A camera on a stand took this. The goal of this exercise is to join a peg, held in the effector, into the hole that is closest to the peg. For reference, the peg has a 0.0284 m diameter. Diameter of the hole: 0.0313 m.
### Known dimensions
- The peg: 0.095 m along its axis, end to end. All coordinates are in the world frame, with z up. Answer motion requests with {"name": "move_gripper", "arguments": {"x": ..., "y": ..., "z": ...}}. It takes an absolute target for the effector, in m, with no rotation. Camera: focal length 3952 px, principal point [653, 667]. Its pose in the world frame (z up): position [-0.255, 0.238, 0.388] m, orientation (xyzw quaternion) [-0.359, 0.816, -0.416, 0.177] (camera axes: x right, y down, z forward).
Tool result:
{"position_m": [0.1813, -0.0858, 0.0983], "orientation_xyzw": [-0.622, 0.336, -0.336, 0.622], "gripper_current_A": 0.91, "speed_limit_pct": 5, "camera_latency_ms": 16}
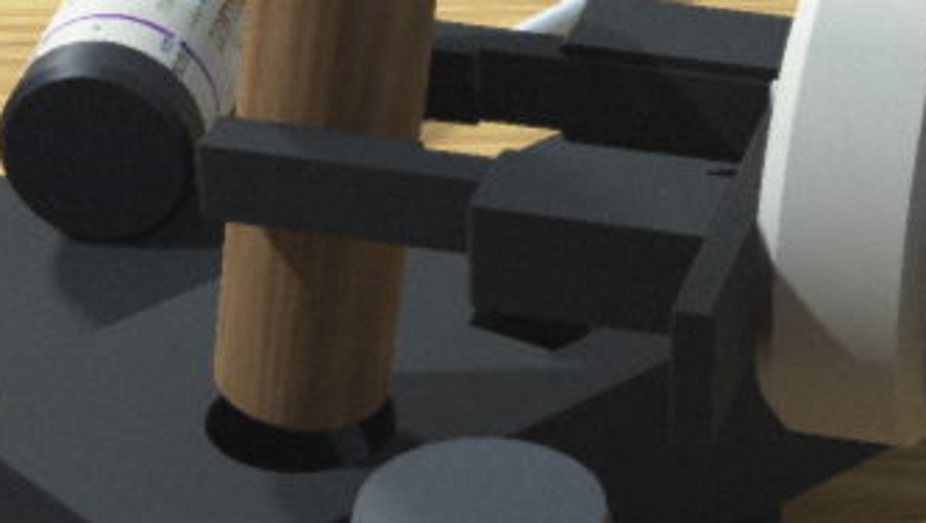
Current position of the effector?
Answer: [0.1813, -0.0858, 0.0983]
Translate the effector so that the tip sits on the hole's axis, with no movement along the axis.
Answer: {"name": "move_gripper", "arguments": {"x": 0.1820, "y": -0.0861, "z": 0.0983}}
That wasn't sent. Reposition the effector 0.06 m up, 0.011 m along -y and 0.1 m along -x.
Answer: {"name": "move_gripper", "arguments": {"x": 0.0813, "y": -0.0968, "z": 0.1583}}
